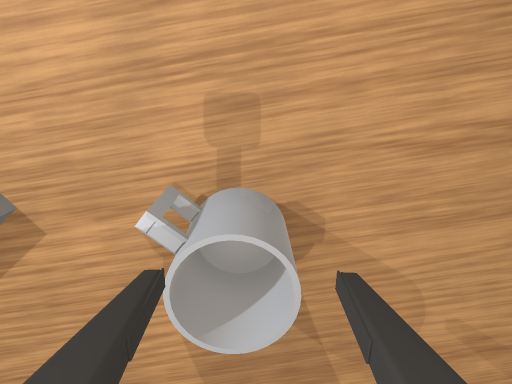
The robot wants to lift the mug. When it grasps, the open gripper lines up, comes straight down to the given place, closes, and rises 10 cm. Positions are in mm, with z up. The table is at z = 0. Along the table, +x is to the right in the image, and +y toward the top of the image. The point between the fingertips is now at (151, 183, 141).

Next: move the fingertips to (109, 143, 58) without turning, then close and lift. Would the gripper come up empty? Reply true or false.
false

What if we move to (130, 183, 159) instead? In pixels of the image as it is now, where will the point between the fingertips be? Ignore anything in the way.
(180, 310)

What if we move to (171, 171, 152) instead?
(307, 327)

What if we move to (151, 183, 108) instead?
(251, 238)

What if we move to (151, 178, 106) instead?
(251, 246)
